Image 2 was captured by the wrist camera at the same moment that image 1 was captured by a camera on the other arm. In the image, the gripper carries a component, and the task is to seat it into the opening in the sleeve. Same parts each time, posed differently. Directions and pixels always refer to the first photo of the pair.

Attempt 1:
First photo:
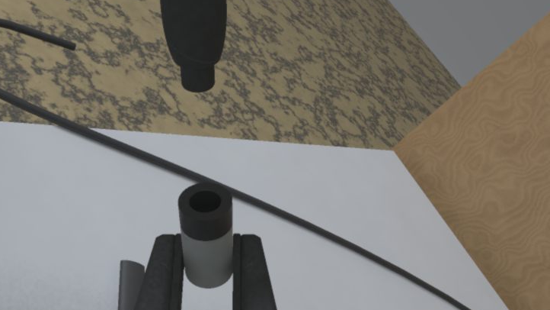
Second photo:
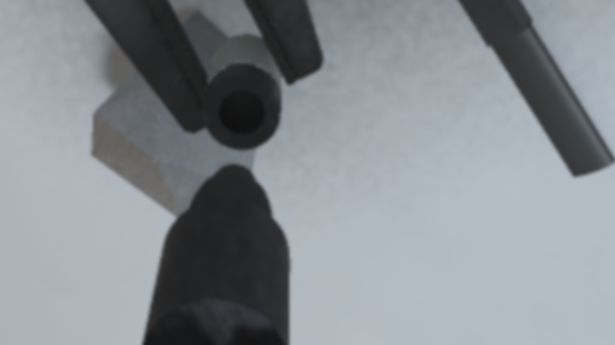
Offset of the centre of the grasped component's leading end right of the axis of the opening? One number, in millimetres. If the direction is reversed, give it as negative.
0
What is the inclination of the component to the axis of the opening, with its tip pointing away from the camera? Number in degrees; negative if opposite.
0

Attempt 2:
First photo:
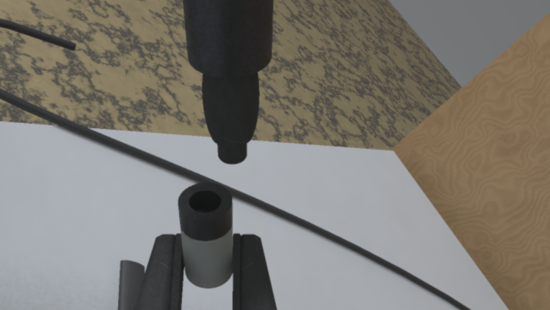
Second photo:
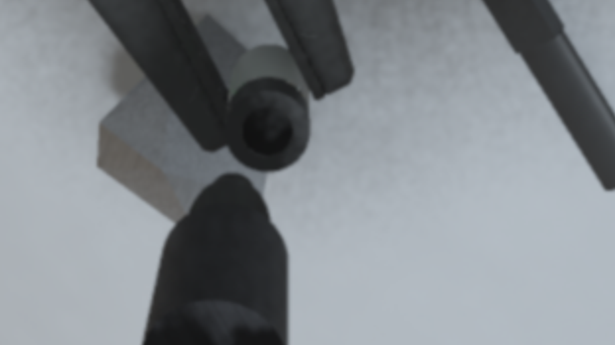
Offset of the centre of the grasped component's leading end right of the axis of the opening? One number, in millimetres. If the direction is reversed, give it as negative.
6
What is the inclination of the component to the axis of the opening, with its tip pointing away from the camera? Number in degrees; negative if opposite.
1

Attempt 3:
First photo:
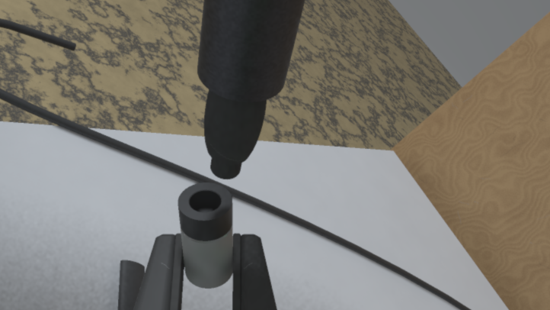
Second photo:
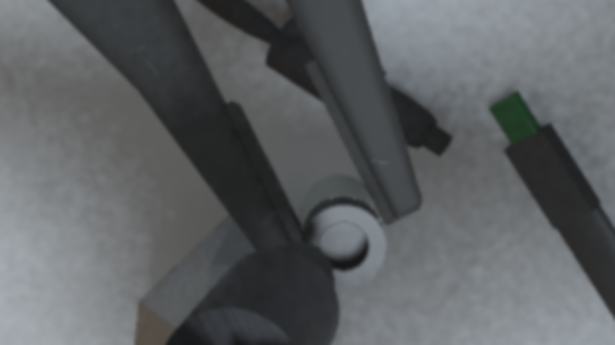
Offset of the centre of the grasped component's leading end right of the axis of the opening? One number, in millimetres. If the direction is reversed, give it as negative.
4
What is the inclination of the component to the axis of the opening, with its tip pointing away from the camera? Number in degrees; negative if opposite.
6

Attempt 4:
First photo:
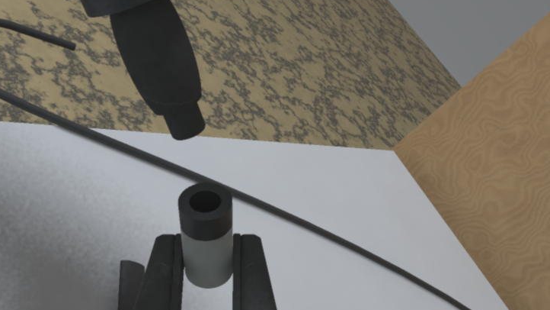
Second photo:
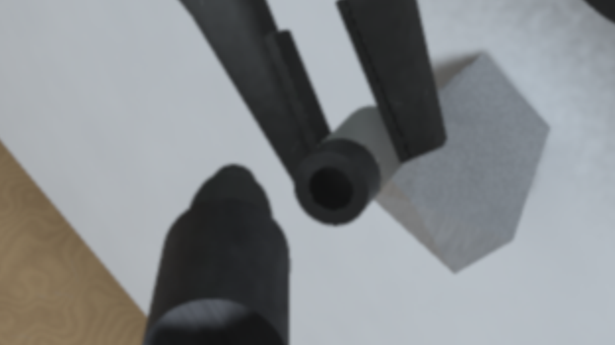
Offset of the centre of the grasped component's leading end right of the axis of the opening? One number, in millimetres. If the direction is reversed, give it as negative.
-2
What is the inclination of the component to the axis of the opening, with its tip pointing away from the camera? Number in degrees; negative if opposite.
-12

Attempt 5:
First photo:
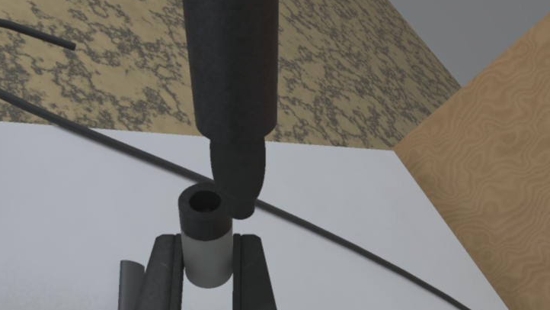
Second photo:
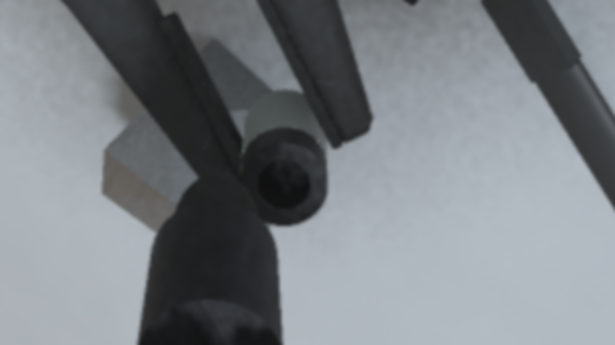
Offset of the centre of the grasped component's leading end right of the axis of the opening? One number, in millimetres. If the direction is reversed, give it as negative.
8
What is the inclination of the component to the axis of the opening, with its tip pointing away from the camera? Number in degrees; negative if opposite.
0
